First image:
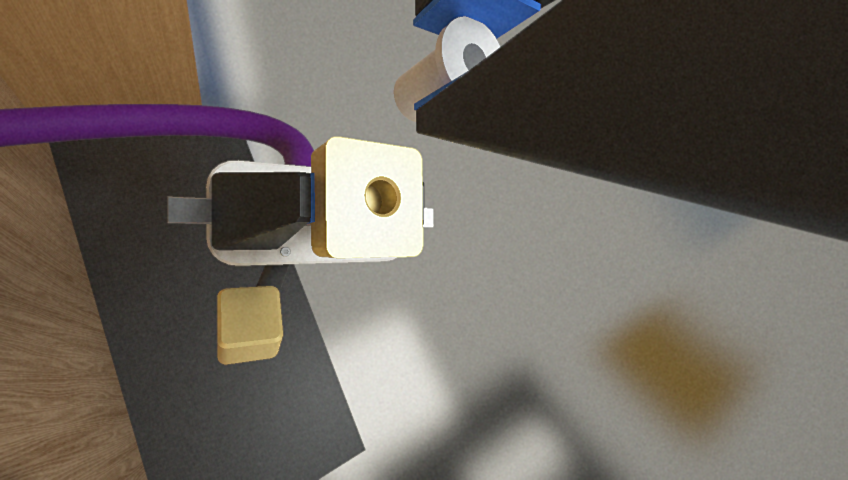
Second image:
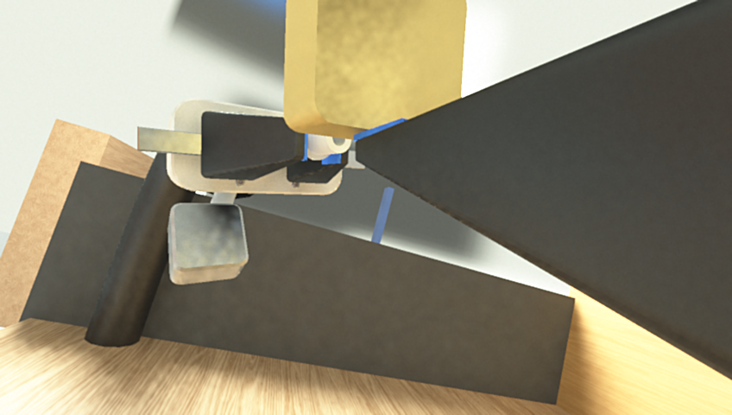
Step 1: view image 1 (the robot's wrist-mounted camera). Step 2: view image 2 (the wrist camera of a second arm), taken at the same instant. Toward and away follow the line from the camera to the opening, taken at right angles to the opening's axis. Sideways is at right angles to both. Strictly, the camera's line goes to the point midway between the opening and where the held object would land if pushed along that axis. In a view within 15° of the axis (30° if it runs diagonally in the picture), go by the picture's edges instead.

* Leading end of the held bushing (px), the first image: [415, 97]
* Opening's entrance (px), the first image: [383, 196]
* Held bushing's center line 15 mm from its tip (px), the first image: [455, 71]
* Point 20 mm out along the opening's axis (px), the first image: [414, 189]
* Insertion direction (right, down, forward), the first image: [-0.55, 0.02, 0.84]
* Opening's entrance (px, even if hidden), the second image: [364, 60]
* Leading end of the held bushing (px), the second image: [339, 138]
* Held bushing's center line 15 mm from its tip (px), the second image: [321, 141]
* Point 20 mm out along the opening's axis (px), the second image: [327, 80]
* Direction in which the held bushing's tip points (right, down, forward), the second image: [0.56, 0.08, -0.83]
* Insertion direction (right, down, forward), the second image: [0.56, 0.08, -0.83]
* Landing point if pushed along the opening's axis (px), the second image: [412, 124]
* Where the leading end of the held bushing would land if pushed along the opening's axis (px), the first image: [345, 141]
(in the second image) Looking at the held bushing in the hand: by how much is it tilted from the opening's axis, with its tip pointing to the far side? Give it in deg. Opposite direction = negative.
0
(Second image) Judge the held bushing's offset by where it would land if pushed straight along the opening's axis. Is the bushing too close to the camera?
No.
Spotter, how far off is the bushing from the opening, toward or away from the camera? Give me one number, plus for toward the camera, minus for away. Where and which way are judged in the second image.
-10 mm
